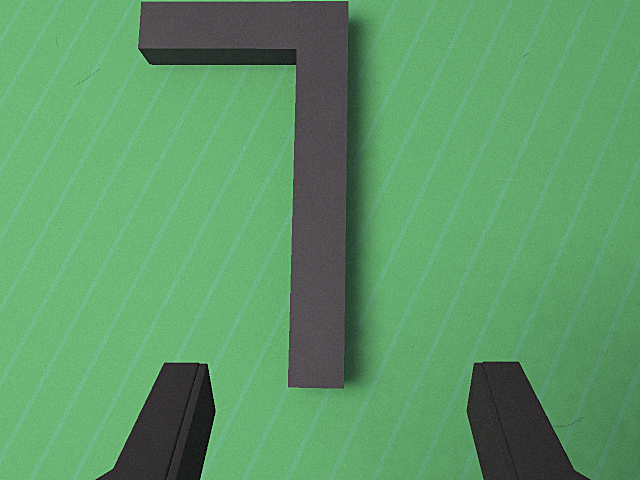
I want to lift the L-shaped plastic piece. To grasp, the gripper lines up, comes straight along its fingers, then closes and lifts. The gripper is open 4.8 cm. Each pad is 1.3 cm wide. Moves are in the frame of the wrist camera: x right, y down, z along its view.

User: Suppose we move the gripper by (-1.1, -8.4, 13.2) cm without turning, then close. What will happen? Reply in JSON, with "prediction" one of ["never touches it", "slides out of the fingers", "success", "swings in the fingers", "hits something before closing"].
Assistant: {"prediction": "success"}

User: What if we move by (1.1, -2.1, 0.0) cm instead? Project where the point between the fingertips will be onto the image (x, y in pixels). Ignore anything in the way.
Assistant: (397, 275)

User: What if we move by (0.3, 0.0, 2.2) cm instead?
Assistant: (349, 362)

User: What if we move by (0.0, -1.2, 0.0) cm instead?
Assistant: (339, 324)

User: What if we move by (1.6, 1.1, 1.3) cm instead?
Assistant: (414, 424)

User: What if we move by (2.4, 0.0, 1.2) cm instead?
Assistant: (456, 372)

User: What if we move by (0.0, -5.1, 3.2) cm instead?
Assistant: (335, 141)
